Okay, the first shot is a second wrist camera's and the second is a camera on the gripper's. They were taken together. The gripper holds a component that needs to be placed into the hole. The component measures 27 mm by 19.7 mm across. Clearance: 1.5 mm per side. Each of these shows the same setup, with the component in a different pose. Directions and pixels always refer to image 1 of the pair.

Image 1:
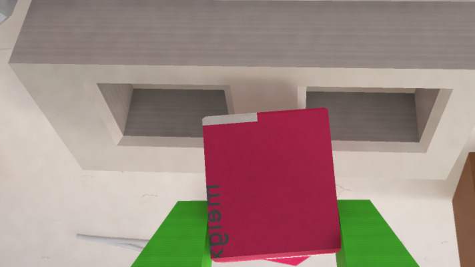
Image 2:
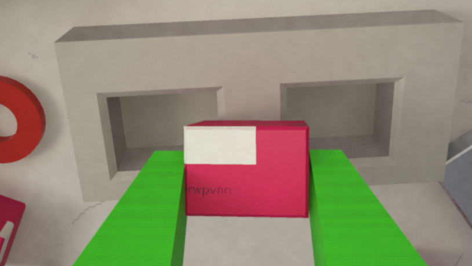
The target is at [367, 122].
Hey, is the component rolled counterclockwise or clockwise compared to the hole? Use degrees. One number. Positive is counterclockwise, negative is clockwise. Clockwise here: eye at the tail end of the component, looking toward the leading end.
-2
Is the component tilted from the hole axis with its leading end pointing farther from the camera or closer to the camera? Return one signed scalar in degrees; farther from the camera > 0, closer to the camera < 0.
-20
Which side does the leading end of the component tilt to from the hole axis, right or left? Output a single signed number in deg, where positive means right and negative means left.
-6
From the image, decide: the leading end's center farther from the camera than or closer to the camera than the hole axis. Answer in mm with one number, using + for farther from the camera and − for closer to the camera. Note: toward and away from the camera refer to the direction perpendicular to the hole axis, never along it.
-6
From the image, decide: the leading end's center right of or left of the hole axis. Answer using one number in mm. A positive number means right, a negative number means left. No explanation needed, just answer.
-24
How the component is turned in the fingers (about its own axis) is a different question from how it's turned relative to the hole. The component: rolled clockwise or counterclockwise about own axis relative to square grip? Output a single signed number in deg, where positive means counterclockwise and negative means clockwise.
0

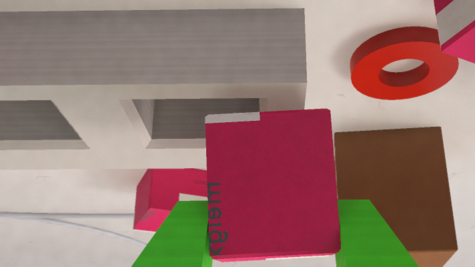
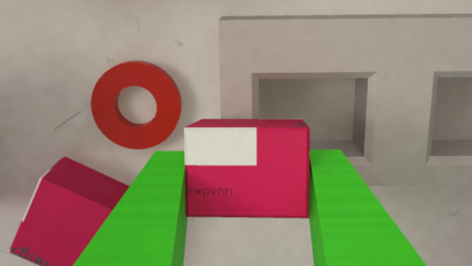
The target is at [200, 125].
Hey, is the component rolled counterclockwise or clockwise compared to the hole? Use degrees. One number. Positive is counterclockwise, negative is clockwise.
0
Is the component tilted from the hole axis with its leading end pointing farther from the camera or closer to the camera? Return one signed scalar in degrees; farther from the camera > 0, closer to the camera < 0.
-10
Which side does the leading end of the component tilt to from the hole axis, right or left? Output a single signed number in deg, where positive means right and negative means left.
-4
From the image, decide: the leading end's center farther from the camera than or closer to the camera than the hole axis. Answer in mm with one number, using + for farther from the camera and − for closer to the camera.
-10
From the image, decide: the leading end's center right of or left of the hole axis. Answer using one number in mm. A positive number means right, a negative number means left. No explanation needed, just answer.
16
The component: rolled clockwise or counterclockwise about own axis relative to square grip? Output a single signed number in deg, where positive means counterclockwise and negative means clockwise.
0

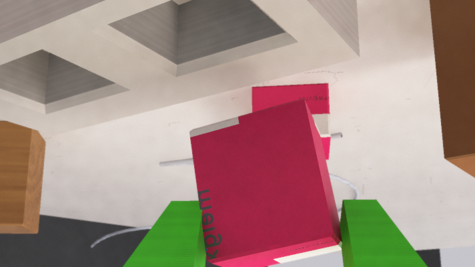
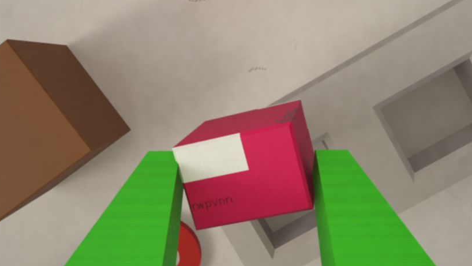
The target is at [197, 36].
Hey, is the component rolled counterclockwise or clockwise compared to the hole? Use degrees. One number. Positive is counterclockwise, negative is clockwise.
-16
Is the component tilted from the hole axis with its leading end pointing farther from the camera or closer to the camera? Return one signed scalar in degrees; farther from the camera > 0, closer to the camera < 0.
6
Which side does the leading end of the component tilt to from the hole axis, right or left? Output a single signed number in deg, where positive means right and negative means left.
-9
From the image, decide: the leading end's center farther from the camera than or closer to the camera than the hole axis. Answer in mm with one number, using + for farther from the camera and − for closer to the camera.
18
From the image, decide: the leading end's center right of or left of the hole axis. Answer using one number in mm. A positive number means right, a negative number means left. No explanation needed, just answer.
13
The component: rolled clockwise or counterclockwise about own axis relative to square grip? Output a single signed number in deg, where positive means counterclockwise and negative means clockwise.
14

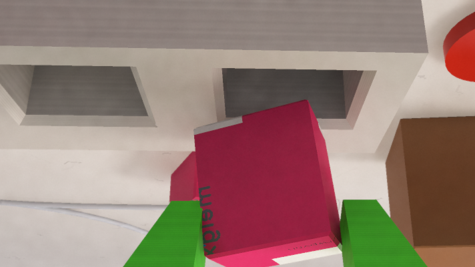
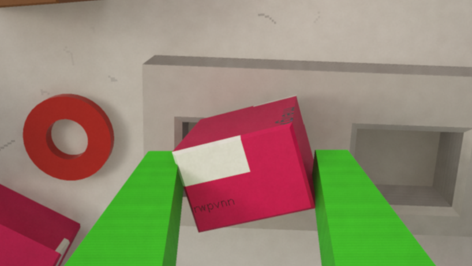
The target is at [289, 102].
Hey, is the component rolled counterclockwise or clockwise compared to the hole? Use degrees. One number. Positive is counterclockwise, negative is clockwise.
18
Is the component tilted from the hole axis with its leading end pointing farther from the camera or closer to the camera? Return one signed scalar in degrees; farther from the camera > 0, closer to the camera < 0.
0
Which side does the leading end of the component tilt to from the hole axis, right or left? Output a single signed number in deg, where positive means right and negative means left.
-7
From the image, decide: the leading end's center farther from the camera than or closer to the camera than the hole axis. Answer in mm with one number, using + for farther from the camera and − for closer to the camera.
8
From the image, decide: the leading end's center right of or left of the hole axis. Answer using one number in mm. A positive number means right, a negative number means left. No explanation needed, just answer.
-7
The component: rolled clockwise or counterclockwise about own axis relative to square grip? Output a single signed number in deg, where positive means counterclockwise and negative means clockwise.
16

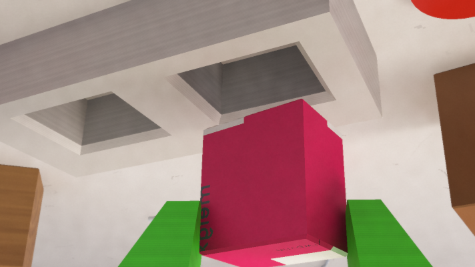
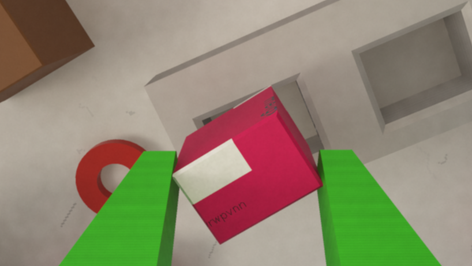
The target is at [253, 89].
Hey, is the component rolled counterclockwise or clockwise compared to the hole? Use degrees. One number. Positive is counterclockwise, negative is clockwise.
9
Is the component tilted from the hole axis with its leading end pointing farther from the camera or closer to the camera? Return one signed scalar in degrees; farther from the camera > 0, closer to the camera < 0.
0
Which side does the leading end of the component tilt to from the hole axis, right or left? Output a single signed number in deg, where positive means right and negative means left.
0
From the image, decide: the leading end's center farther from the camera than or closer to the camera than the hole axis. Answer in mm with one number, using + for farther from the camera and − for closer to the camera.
2
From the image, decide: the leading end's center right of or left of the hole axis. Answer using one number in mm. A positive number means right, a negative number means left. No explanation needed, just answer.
5
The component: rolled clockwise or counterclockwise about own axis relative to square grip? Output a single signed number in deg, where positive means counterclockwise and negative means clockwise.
32
